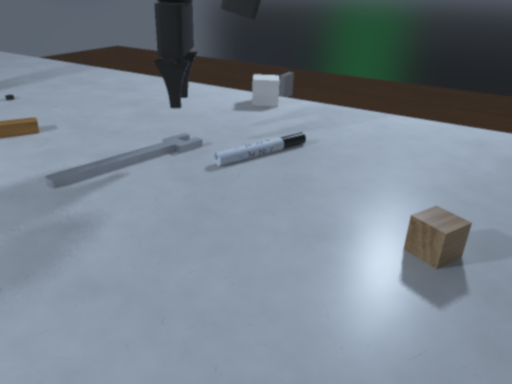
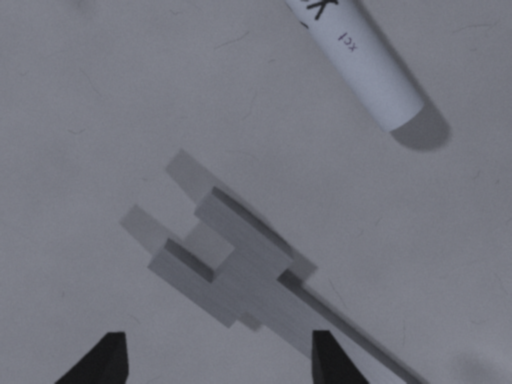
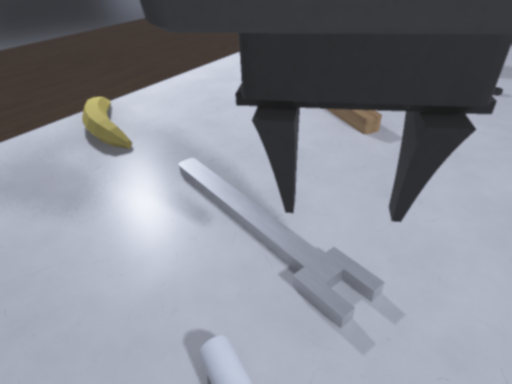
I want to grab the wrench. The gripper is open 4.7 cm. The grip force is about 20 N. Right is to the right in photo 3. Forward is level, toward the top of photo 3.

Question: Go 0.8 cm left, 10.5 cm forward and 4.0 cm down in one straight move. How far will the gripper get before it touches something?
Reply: All the way
